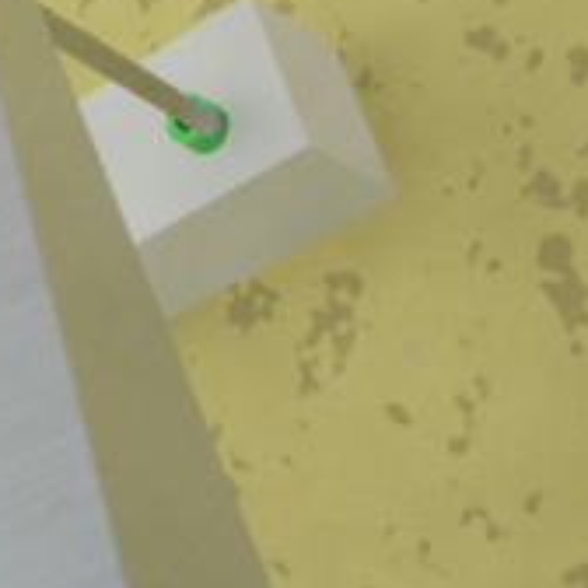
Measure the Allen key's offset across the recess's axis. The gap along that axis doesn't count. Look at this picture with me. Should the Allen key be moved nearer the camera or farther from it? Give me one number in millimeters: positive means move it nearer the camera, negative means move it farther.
-3.8 mm
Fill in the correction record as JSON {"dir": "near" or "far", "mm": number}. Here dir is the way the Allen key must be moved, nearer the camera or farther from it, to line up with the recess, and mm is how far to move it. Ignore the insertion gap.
{"dir": "far", "mm": 3.8}
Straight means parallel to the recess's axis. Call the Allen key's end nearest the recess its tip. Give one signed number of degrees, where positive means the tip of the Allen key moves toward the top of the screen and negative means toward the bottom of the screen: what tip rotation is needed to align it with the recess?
2
